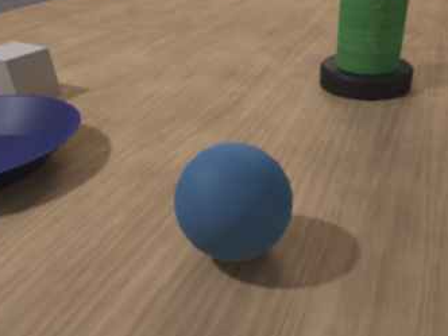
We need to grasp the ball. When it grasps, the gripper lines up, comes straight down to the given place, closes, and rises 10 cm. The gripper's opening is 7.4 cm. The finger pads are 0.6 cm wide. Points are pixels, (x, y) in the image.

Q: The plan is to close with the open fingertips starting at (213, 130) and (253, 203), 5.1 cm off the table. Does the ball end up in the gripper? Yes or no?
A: No
